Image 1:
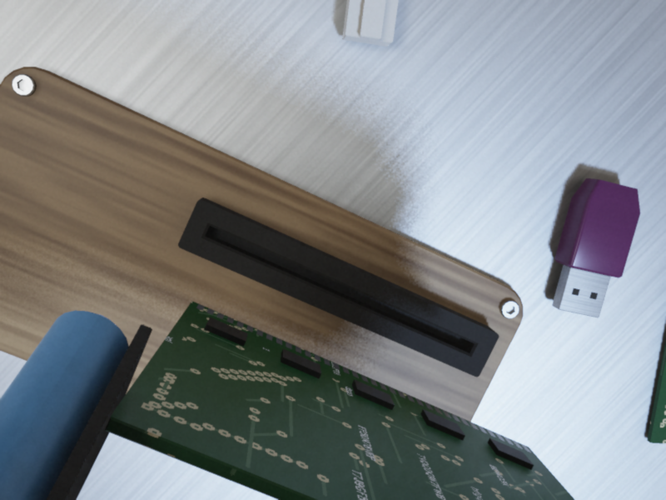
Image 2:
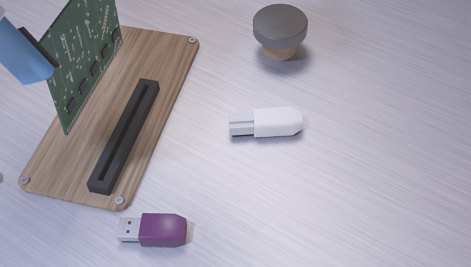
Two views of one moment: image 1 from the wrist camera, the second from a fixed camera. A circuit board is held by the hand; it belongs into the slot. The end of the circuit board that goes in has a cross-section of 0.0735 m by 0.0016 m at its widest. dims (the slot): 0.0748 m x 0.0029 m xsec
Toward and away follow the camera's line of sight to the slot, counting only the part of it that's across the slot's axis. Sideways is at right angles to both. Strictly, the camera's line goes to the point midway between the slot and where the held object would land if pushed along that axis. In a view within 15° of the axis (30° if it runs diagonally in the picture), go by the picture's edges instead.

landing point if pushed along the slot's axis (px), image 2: (110, 130)
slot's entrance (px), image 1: (344, 292)
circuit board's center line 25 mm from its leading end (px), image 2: (87, 50)
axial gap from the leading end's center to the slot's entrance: 38.5 mm
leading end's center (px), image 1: (364, 379)
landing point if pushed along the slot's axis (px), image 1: (342, 326)
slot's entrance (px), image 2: (124, 129)

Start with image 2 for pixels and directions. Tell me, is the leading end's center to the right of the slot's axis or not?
no

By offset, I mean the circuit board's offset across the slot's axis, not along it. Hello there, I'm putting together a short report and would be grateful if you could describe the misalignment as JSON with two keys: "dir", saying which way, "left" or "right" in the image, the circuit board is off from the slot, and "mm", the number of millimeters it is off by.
{"dir": "left", "mm": 8.6}

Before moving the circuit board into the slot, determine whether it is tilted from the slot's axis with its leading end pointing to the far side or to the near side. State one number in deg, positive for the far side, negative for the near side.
-1

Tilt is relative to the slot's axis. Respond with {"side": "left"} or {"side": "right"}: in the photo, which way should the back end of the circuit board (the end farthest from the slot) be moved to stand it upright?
{"side": "left"}

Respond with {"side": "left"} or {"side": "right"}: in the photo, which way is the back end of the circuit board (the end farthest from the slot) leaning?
{"side": "right"}
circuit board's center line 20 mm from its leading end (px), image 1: (379, 418)
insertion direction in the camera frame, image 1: [-0.11, -0.16, 0.98]
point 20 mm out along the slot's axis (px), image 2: (118, 106)

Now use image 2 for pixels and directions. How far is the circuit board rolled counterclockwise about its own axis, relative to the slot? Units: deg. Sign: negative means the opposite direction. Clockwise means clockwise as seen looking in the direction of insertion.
0
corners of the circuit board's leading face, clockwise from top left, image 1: (199, 303), (521, 443), (518, 450), (196, 311)
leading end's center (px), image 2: (96, 86)
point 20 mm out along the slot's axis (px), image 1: (355, 312)

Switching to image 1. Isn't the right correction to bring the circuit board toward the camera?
Yes

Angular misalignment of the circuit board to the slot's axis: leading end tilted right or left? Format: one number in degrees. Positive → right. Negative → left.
1
